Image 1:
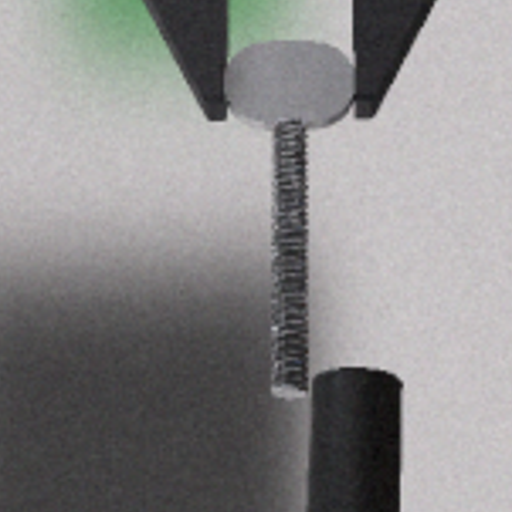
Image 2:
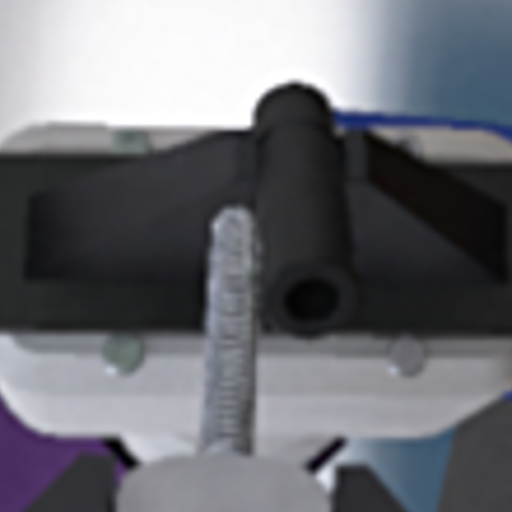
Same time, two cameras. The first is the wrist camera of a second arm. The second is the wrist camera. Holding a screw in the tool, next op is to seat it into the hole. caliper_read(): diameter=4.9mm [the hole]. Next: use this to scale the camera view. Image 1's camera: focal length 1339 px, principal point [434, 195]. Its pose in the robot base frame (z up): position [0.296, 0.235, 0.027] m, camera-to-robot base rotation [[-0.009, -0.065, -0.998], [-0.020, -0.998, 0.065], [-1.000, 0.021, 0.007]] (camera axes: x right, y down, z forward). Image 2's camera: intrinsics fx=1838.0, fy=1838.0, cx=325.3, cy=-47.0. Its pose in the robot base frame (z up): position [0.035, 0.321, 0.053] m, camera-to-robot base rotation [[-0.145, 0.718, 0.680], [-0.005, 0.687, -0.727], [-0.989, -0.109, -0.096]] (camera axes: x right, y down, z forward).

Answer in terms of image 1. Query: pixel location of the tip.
[290, 394]

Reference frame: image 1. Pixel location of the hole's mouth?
[357, 378]

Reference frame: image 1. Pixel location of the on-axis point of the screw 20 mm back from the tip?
[290, 215]

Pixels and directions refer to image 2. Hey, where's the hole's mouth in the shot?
[312, 301]

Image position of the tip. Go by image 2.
[237, 226]

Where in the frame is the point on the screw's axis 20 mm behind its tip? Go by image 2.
[230, 371]

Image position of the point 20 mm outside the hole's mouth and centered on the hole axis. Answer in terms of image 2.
[328, 454]

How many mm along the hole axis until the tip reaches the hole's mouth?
0.2 mm

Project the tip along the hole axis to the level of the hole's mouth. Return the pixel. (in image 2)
[237, 225]

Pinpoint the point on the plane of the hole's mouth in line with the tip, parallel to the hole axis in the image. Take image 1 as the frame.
[290, 396]

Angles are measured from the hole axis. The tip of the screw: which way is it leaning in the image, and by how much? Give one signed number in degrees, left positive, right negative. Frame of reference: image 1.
-3°

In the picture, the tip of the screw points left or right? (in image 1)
right

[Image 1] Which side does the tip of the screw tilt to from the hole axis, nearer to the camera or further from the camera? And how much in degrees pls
1° nearer

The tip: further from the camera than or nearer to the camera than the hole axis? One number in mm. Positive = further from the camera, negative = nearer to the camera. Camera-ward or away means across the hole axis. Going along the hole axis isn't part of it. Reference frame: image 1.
7.9

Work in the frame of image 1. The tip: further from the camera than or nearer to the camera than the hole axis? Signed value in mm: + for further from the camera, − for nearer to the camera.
7.9

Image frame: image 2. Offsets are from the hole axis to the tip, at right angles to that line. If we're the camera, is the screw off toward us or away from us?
toward us

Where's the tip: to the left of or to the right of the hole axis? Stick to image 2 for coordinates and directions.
left

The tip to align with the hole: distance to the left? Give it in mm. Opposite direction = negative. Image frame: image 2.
-5.9
